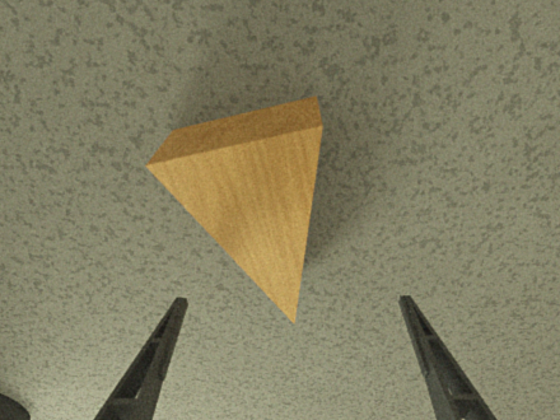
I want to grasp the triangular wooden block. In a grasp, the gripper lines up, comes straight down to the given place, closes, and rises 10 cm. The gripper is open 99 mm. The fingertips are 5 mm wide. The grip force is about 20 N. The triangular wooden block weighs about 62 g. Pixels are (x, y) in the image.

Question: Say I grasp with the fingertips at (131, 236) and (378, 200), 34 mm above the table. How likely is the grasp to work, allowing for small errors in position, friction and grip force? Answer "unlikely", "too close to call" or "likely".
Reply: too close to call
